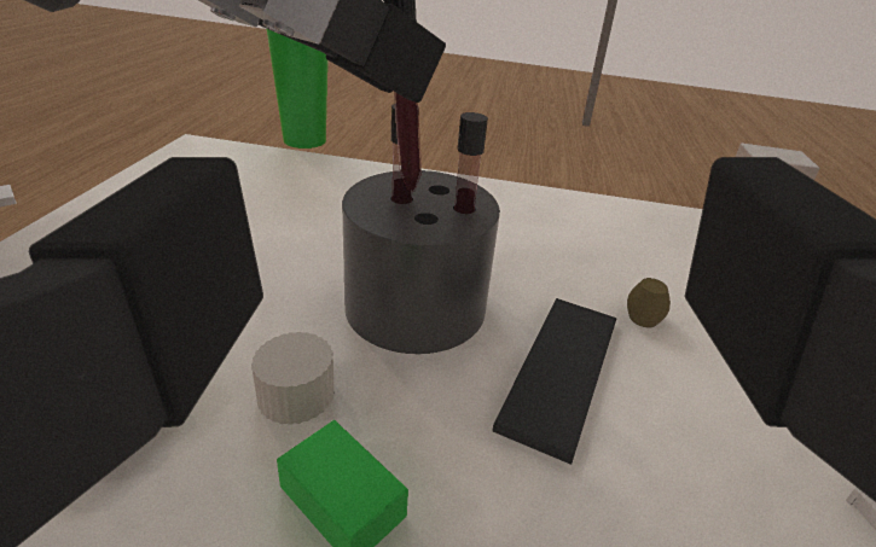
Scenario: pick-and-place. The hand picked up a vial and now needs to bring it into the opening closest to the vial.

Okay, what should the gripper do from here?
Swing the vial's rear end 6 deg right and 3 deg towards the camera, pivoting on its leading end. Move the vial 0.0066 m right and 0.0030 m towards the camera. Then push it straight in.
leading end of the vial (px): [412, 191]
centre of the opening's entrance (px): [426, 218]
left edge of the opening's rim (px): [414, 217]
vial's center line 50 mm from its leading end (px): [403, 67]
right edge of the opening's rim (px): [438, 219]
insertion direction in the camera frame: [-0.10, 0.85, 0.51]
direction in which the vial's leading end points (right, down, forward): [0.01, 0.88, 0.47]
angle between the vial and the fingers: 56 deg

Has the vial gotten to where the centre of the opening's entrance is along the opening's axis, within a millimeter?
no
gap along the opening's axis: 0.0110 m
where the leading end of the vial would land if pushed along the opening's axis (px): [411, 214]
